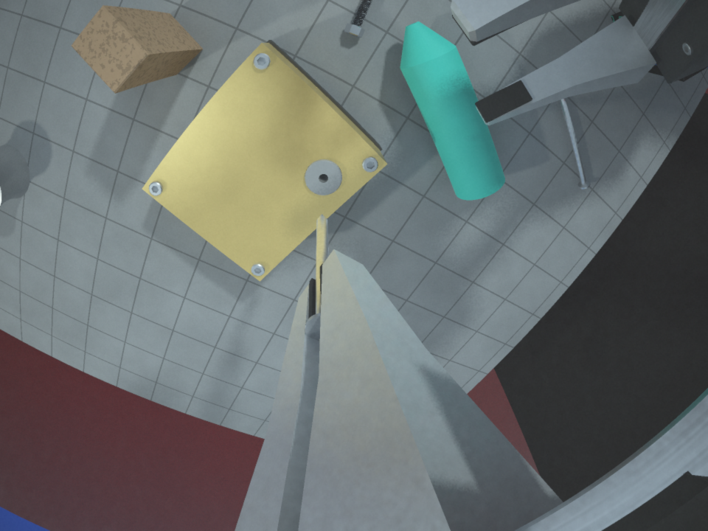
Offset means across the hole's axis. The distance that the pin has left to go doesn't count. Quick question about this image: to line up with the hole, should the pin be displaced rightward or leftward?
It should be displaced rightward.

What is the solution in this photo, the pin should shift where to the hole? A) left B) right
B

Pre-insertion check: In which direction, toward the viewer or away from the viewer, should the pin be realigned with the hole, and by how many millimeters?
Toward the viewer, 2.2 mm
